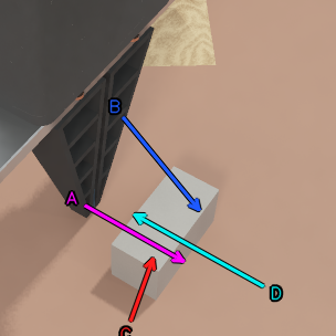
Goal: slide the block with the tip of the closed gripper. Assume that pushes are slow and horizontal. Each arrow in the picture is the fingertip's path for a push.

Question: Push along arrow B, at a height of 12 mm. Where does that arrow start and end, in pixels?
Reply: From [123, 118] to [198, 209]

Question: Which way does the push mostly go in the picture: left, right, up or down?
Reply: down

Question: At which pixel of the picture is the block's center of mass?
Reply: [165, 232]

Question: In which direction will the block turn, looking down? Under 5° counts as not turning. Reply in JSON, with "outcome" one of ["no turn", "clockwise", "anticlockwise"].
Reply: {"outcome": "clockwise"}
